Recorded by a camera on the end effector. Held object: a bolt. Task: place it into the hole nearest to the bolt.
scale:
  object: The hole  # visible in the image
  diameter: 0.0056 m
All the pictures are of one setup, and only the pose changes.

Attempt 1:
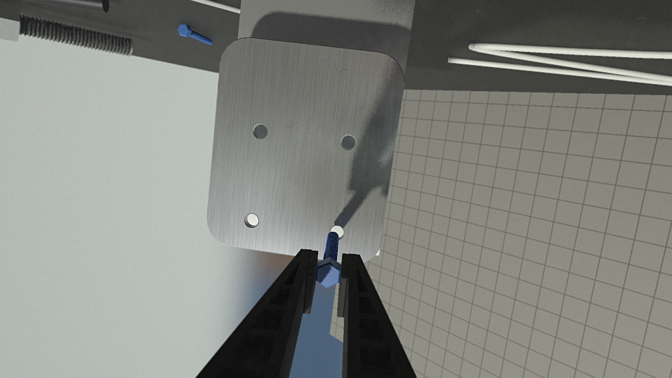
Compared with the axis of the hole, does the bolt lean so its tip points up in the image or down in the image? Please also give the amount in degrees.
up, 6°
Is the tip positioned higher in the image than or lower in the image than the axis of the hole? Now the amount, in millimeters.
0 mm
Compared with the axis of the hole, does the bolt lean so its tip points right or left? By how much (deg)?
left, 2°
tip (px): [333, 236]

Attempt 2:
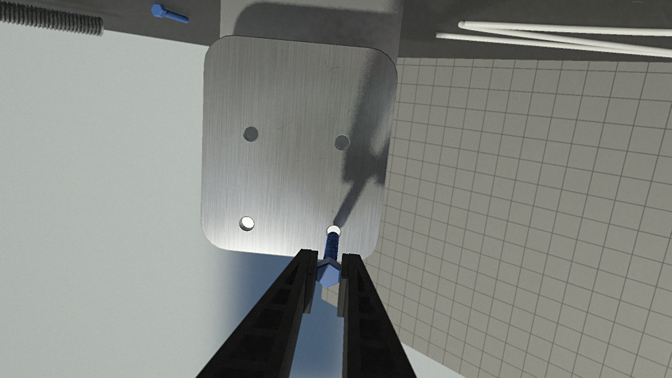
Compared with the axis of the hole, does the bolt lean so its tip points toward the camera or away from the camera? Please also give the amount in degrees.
0°
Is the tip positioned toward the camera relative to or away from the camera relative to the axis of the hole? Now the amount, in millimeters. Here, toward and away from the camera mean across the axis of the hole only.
0 mm
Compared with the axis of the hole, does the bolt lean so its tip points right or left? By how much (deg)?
0°
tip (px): [333, 236]

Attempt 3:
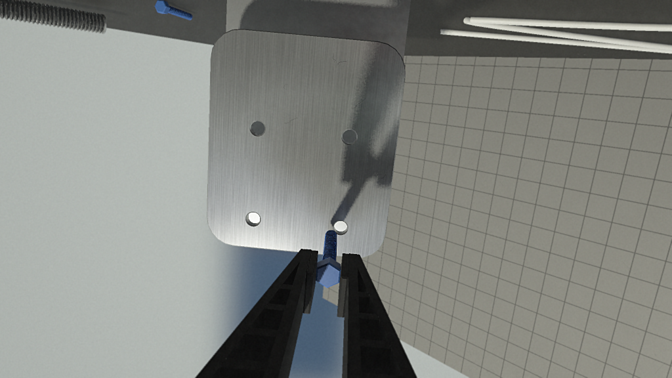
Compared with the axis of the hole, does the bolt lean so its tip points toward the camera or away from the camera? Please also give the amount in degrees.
toward, 1°
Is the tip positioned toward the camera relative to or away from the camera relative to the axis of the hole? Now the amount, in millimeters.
away, 2 mm
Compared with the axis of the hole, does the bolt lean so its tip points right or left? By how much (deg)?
left, 1°
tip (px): [331, 235]
